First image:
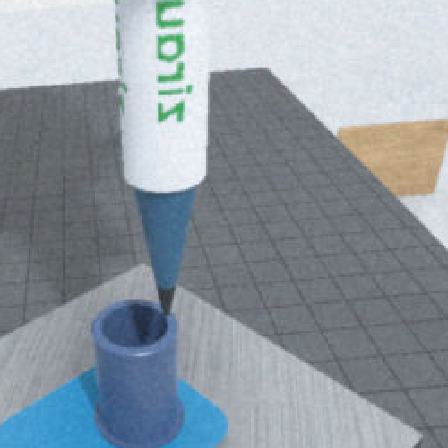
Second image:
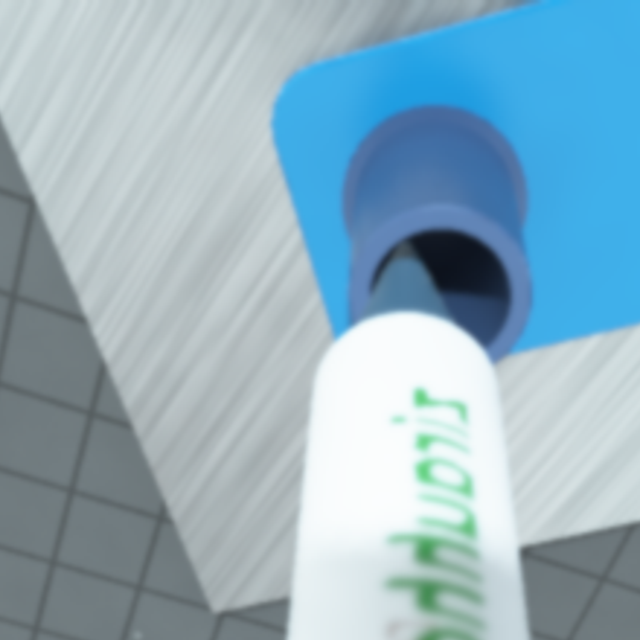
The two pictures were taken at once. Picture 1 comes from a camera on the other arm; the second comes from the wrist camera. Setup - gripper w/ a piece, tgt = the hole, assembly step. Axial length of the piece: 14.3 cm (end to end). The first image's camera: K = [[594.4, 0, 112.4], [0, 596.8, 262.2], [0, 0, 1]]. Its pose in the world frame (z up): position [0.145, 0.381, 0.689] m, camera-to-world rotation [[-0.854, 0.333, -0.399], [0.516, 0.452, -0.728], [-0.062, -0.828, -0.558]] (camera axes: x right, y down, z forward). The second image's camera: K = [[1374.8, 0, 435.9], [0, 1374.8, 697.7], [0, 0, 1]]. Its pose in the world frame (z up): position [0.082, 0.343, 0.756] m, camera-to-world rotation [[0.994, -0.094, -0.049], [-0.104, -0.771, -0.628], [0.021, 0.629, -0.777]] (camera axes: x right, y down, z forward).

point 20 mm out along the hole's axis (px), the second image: (444, 364)
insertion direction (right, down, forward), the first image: [0.06, 0.83, 0.56]
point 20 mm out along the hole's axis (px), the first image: (131, 267)
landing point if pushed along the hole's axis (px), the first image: (167, 341)
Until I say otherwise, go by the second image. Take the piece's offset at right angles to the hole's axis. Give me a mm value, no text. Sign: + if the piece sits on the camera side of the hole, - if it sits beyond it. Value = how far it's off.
11
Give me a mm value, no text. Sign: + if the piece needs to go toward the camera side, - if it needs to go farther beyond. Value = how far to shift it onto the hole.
-11
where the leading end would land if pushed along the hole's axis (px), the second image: (404, 220)
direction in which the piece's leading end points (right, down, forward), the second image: [-0.02, -0.63, 0.78]
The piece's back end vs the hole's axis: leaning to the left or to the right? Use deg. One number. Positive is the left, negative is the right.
0
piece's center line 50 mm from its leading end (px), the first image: (164, 134)
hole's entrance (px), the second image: (440, 298)
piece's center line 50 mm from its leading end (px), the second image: (406, 446)
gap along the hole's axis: 10 mm
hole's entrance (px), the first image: (134, 325)
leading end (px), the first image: (166, 313)
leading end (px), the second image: (404, 248)
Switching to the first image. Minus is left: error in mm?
9 mm
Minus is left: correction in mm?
-9 mm
